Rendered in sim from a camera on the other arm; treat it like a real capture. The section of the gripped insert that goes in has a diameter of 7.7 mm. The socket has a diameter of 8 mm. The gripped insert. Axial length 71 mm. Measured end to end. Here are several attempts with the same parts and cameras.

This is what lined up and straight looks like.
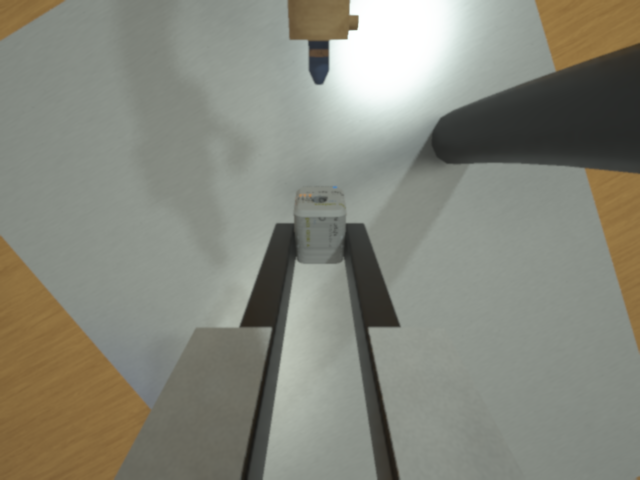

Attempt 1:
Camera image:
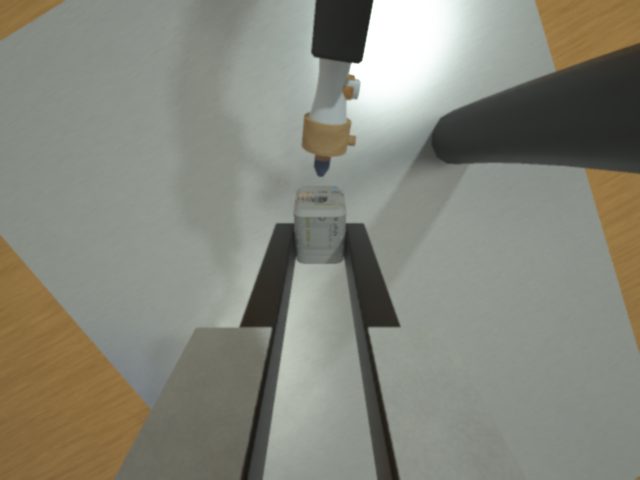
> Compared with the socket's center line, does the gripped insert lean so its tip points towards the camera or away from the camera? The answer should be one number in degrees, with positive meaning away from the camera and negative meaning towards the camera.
+2

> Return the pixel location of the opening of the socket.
[319, 199]

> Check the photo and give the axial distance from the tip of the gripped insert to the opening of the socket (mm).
8.0 mm

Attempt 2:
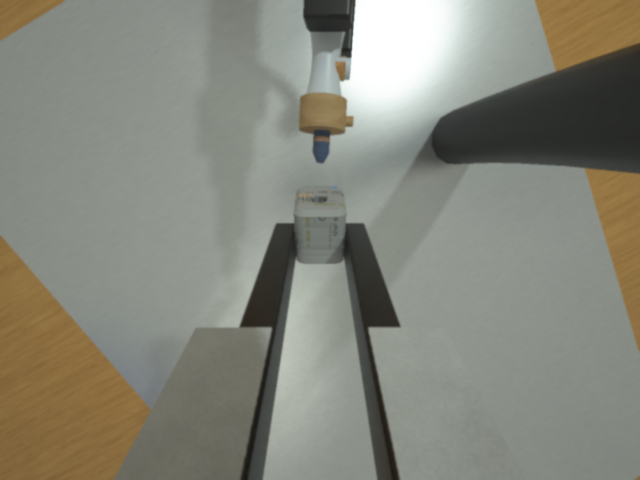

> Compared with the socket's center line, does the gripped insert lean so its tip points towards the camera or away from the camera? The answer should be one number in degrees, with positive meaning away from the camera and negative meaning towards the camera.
-25

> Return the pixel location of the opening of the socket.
[319, 199]

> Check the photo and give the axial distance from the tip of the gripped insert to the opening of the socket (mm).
16.6 mm

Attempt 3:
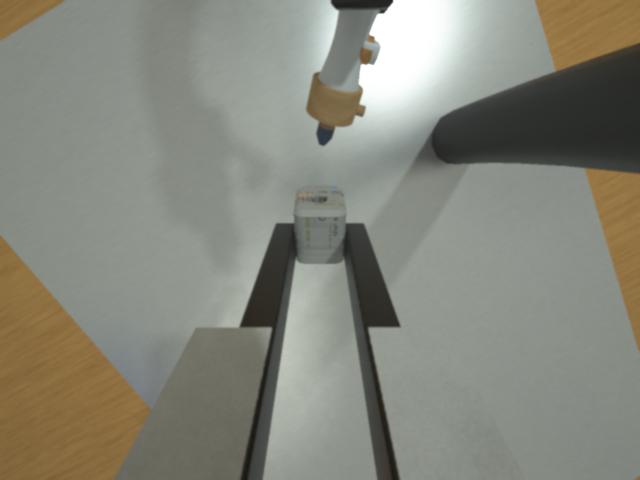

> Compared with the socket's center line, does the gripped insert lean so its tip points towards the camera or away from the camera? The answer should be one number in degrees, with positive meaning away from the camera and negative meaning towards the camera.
+11

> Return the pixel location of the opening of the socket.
[319, 199]

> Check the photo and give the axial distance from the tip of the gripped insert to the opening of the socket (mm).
23.5 mm

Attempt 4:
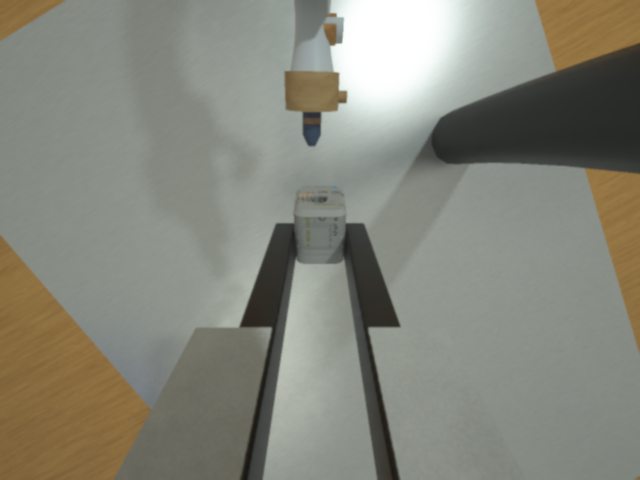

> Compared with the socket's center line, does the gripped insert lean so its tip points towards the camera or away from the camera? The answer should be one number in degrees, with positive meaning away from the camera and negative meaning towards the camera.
-7

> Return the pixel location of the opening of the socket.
[319, 199]

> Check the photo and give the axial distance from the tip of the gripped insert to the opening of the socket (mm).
26.4 mm

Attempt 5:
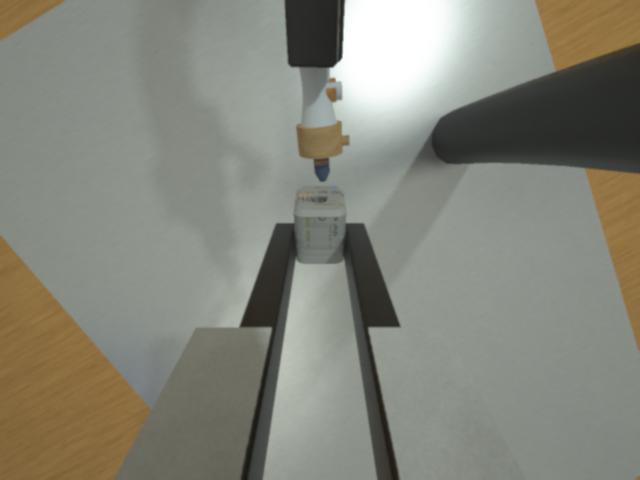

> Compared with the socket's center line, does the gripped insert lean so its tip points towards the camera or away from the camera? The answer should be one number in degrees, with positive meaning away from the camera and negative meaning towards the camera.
-4

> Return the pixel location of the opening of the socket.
[319, 199]

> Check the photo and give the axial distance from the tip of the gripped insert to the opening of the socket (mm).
4.6 mm

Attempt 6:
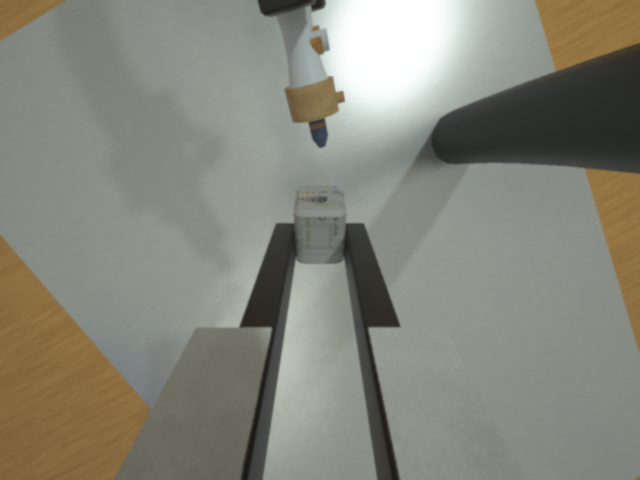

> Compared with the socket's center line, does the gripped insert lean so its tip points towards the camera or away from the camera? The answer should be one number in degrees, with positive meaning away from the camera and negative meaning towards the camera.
-1

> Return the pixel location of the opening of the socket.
[319, 199]

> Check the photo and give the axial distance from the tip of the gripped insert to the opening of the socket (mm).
22.1 mm

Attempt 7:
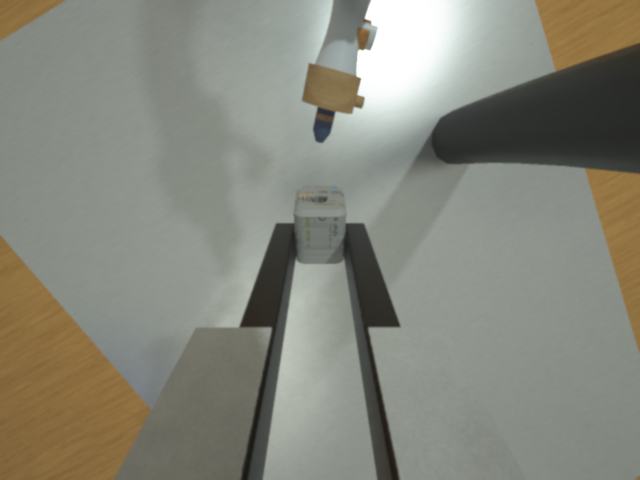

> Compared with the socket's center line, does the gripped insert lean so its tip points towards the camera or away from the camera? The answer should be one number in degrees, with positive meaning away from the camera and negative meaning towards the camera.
-6

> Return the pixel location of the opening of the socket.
[319, 199]

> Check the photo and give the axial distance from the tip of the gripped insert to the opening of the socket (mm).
27.4 mm
